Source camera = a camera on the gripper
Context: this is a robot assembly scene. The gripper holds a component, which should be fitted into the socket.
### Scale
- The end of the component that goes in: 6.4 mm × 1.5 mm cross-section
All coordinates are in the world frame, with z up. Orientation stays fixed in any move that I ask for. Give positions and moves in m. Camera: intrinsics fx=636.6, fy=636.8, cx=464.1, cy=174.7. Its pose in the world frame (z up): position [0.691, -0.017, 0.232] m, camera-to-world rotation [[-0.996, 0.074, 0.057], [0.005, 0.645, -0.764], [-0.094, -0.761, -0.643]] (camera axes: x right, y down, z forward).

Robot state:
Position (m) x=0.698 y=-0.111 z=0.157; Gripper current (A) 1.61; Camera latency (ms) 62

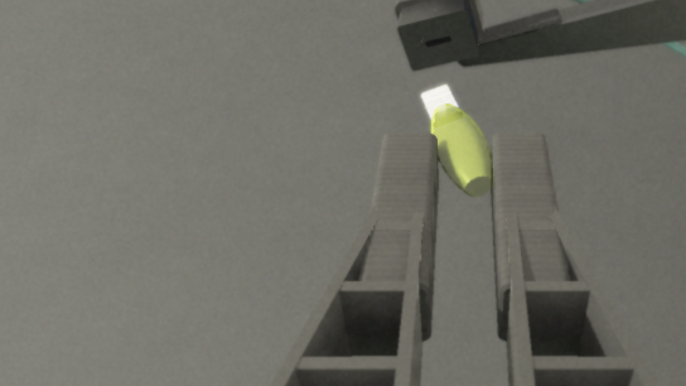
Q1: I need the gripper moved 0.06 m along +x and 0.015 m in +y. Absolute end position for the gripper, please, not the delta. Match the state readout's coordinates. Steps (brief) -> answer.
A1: Now at x=0.698 y=-0.111 z=0.157
Move by x=0.060 y=0.015 z=0.000
x: 0.698 + 0.060 = 0.758
y: -0.111 + 0.015 = -0.096
z: 0.157 + 0.000 = 0.157
So: x=0.758 y=-0.096 z=0.157
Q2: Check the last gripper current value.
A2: 1.61 A
